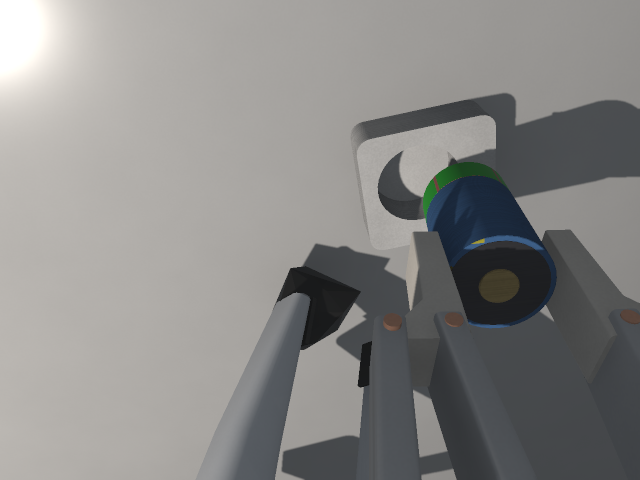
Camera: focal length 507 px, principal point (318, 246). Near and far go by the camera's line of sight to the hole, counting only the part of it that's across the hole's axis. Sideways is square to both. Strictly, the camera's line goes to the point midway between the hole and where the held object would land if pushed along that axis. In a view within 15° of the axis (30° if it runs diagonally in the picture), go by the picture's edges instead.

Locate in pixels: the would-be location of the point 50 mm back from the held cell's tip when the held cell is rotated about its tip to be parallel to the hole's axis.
(515, 277)
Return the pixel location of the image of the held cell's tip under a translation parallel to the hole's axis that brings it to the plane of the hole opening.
(459, 194)
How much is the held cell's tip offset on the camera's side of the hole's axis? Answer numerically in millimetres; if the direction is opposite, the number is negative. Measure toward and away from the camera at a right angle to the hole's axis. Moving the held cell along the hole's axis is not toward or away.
-14.3
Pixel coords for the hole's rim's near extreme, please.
(399, 152)
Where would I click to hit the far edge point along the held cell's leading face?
(482, 231)
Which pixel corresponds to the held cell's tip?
(464, 200)
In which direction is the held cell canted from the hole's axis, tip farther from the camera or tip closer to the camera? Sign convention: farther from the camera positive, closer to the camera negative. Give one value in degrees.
10
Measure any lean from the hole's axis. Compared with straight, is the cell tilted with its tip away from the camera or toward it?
It's tilted with its tip away from the camera.
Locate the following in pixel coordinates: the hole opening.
(419, 184)
